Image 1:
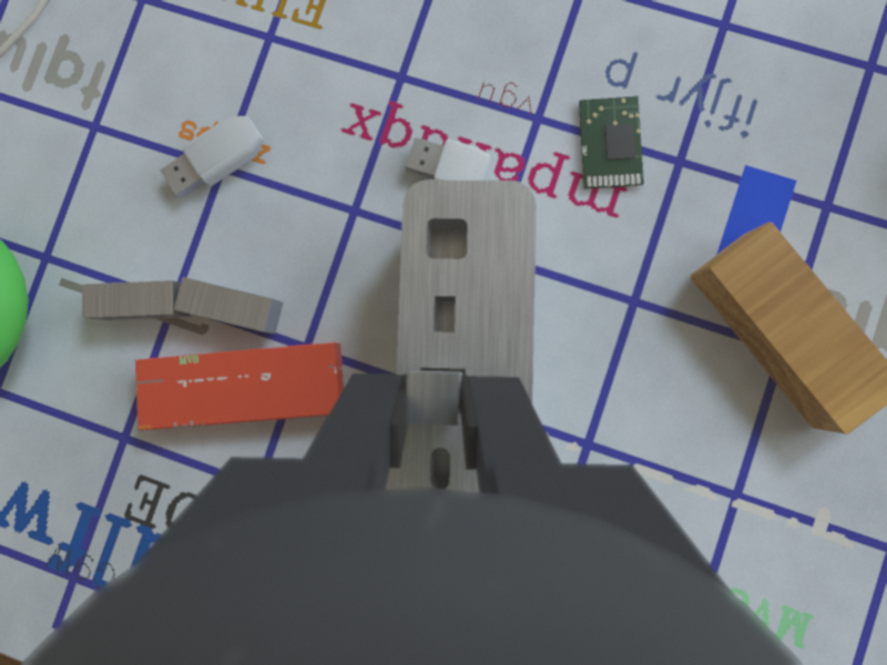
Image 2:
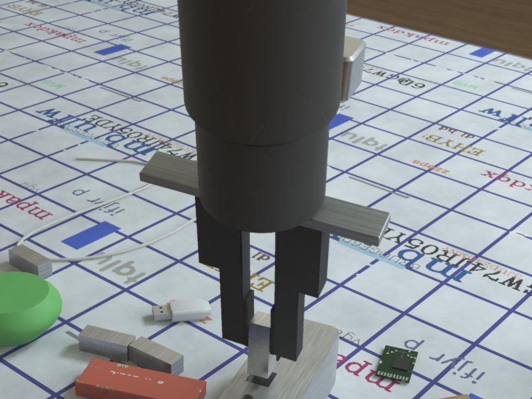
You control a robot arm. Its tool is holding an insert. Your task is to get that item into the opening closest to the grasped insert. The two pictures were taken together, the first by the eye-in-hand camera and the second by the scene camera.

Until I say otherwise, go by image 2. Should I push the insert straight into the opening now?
Yes. It's lined up and straight, so slide it straight in.
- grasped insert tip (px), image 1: (441, 392)
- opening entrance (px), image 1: (442, 390)
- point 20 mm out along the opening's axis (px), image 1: (438, 393)
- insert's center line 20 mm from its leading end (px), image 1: (436, 395)
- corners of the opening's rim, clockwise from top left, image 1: (420, 367), (465, 368), (464, 414), (418, 413)
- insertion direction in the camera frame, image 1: [0.05, 0.06, 1.00]
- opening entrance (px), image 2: (261, 377)
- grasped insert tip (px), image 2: (261, 369)
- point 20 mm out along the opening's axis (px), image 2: (262, 348)
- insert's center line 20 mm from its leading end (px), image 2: (262, 340)
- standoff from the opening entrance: 5.2 mm
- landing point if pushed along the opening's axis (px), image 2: (261, 377)
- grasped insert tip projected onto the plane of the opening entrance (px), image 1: (442, 391)
